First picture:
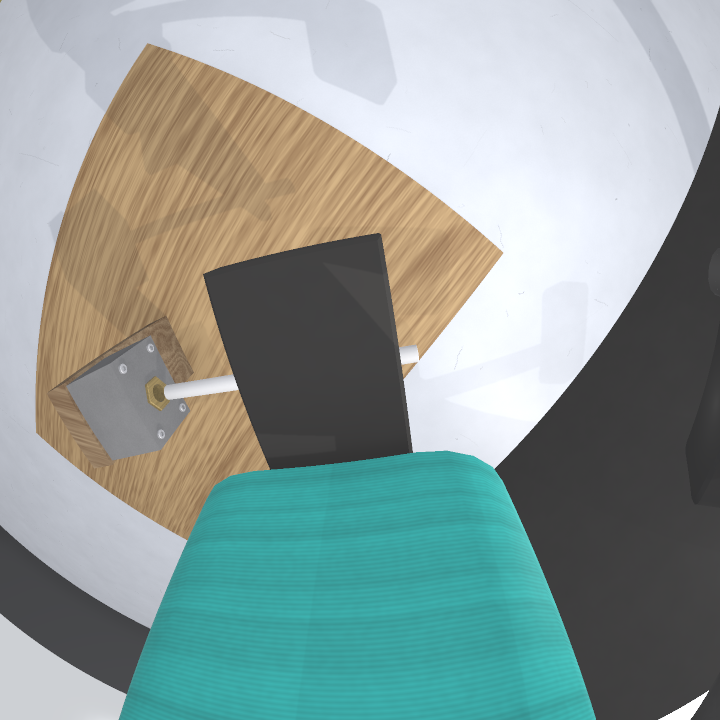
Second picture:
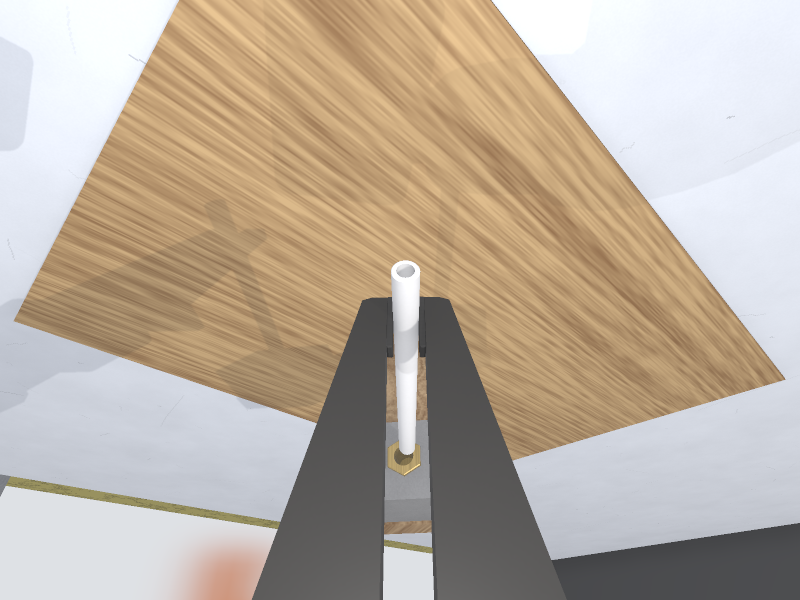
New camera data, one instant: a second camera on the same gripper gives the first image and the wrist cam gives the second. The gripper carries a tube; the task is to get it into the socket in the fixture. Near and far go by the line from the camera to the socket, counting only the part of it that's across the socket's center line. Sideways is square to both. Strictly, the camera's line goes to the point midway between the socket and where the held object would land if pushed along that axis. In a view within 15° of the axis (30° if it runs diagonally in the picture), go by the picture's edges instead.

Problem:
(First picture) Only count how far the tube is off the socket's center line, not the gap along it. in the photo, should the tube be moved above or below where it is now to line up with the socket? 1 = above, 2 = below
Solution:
1
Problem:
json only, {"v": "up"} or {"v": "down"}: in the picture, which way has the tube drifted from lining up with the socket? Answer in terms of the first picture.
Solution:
{"v": "down"}
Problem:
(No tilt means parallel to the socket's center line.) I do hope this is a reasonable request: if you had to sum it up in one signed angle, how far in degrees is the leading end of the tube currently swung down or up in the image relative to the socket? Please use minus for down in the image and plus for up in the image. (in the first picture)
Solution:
+7.9°
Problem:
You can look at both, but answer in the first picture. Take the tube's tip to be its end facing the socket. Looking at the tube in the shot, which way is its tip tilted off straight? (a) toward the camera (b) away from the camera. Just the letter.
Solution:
a
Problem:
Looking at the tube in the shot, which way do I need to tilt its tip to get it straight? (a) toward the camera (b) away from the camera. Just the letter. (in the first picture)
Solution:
b
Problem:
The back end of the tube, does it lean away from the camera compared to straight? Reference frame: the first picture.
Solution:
Yes
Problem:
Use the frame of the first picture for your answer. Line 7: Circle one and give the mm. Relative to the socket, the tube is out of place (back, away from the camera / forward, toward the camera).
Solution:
Back, away from the camera, 3 mm
